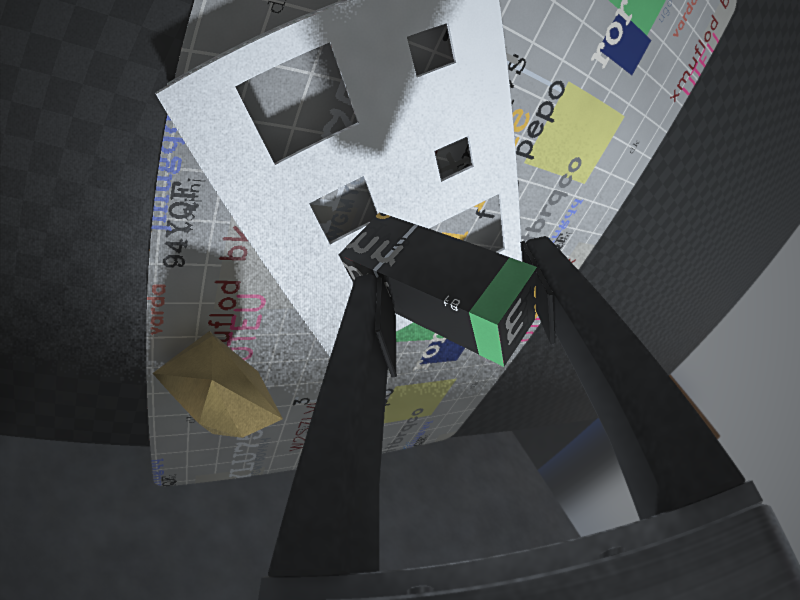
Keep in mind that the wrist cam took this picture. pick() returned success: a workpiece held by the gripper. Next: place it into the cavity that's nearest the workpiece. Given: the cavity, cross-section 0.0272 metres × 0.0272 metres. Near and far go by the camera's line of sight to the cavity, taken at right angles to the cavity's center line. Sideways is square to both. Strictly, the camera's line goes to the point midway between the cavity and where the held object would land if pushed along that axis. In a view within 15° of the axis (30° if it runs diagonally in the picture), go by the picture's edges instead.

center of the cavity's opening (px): x=346, y=211
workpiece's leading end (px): x=369, y=254
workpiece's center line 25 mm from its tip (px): x=416, y=274
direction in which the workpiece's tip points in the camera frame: [-0.76, -0.36, 0.54]

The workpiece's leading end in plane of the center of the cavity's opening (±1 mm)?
no
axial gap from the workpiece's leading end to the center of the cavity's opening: 32 mm
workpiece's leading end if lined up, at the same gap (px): x=372, y=252
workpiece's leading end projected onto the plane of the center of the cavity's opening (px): x=343, y=213

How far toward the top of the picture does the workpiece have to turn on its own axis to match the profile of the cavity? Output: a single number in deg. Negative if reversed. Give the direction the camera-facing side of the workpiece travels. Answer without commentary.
0

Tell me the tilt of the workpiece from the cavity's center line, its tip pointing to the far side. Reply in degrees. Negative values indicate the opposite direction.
0

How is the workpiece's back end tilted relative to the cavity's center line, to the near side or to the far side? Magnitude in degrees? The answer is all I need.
0°

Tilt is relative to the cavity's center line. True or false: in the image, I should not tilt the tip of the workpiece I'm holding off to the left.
True

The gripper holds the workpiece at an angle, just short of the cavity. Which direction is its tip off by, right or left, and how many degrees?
Left, 27 degrees

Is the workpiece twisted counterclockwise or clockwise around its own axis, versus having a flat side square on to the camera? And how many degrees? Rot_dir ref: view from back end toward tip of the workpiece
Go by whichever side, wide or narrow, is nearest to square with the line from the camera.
31° clockwise
